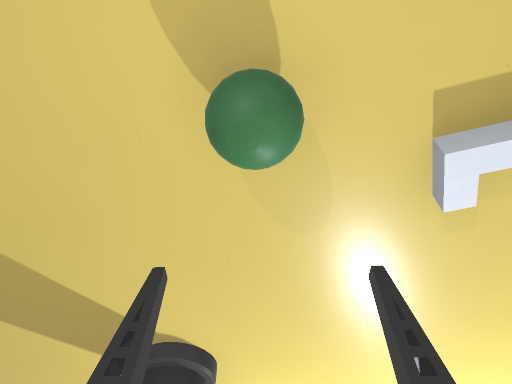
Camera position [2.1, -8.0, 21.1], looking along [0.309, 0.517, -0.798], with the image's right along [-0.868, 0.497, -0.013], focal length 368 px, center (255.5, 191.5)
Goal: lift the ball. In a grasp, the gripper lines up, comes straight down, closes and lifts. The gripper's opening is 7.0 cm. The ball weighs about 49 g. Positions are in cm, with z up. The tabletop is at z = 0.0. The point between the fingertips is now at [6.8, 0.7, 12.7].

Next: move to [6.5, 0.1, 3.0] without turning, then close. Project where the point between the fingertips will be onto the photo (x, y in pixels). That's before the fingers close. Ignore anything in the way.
[263, 125]

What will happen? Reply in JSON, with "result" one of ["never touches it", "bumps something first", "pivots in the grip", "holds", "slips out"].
{"result": "holds"}

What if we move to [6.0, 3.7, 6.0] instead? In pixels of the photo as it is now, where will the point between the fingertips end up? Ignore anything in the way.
[306, 202]

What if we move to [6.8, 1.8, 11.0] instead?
[280, 255]
